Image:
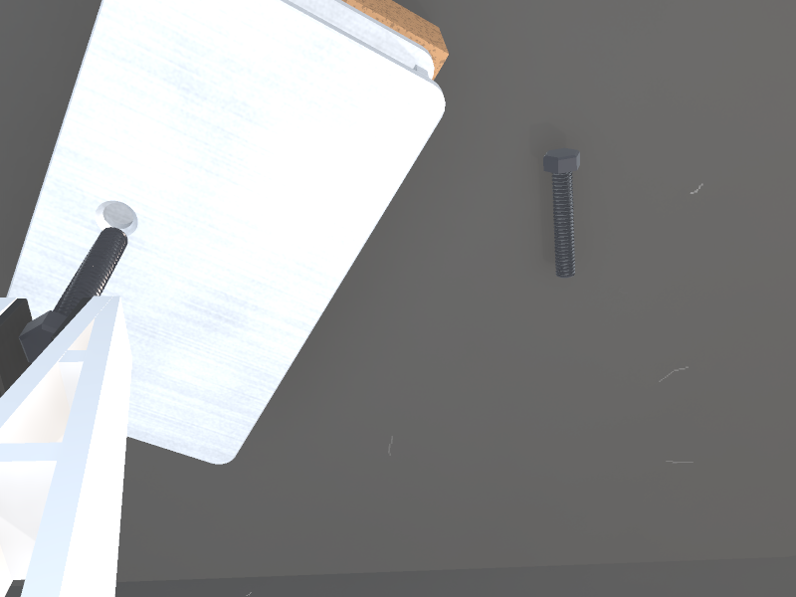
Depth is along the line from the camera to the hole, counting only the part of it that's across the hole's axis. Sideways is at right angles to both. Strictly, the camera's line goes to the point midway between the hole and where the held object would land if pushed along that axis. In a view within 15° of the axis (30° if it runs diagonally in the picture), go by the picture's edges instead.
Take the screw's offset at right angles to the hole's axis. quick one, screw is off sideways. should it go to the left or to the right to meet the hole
to the left
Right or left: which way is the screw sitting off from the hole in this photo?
right
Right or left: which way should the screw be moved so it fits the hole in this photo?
left
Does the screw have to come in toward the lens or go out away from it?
in
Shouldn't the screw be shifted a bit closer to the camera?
Yes
